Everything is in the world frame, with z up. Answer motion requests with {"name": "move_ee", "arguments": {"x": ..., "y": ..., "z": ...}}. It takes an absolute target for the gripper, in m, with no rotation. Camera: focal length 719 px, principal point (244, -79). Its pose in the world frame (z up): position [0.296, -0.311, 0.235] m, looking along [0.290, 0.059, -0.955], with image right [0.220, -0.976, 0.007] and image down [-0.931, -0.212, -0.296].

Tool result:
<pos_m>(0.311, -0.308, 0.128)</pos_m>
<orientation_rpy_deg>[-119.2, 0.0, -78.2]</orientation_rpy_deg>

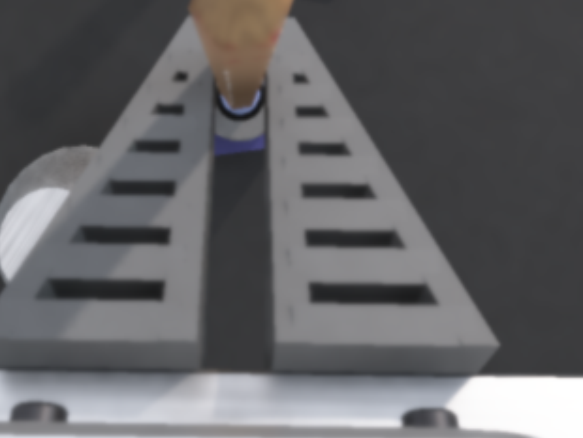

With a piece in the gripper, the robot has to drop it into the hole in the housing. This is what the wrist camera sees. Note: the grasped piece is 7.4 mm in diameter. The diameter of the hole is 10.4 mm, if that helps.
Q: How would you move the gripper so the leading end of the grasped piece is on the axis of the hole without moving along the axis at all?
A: {"name": "move_ee", "arguments": {"x": 0.311, "y": -0.308, "z": 0.128}}
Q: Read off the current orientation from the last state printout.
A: [-119.2, 0.0, -78.2]
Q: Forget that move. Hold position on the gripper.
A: {"name": "move_ee", "arguments": {"x": 0.311, "y": -0.308, "z": 0.128}}
